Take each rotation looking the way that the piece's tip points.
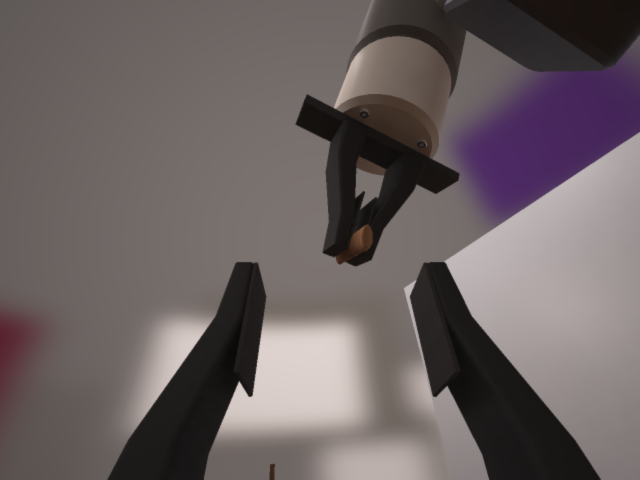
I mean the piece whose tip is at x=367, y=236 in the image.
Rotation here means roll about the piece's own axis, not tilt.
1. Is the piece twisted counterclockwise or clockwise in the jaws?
clockwise
